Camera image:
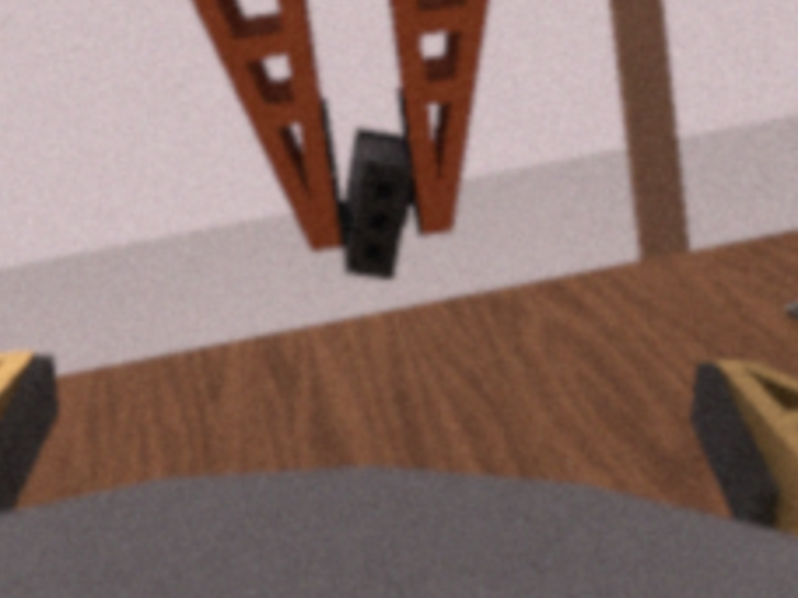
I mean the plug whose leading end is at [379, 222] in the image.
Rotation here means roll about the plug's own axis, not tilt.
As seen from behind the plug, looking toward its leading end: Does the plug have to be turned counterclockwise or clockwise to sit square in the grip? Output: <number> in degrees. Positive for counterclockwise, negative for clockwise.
-18
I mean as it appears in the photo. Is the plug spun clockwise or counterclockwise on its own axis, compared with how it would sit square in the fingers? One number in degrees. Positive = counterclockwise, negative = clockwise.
-18
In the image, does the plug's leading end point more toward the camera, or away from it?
Toward
